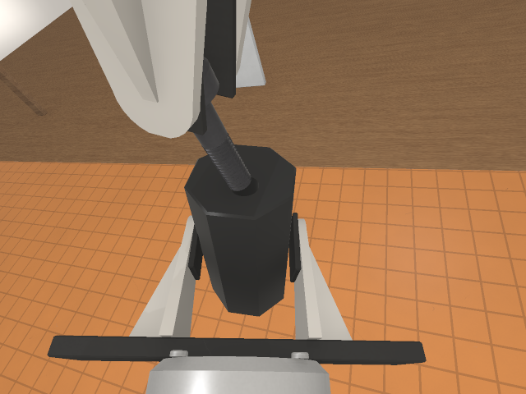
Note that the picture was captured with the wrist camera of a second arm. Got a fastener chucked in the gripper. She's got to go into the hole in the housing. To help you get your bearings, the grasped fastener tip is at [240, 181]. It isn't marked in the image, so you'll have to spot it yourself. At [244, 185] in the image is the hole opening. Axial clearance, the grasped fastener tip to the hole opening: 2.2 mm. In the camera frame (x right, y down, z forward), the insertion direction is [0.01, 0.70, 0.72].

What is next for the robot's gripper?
Tilt the fastener's rear end 17.3 deg to the right and 7.5 deg further from the camera, pivoting on its tip. Move the fastener 1 mm to the right. Then push it straight in.
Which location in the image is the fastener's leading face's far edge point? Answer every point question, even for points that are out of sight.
[239, 172]
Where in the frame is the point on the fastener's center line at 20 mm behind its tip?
[214, 137]
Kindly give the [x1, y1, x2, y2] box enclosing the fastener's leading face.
[229, 172, 251, 191]
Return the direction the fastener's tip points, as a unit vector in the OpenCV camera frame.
[0.29, 0.55, 0.79]
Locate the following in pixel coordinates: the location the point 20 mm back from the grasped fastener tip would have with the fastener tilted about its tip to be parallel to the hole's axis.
[235, 127]
